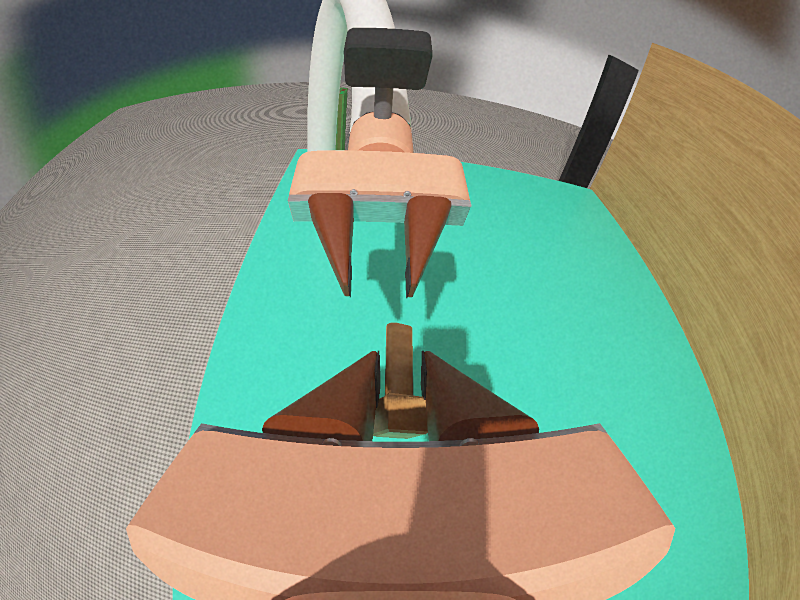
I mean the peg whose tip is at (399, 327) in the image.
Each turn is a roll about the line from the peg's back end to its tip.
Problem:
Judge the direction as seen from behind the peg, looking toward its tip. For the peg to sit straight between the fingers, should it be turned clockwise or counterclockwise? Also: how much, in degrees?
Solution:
Counterclockwise, 26.3 degrees
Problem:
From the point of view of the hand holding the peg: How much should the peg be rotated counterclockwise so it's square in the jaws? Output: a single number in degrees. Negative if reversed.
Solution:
26.3
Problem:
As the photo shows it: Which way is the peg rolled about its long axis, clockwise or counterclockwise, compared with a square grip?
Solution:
Clockwise
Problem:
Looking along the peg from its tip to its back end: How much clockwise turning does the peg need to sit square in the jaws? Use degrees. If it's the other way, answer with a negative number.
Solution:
26.3
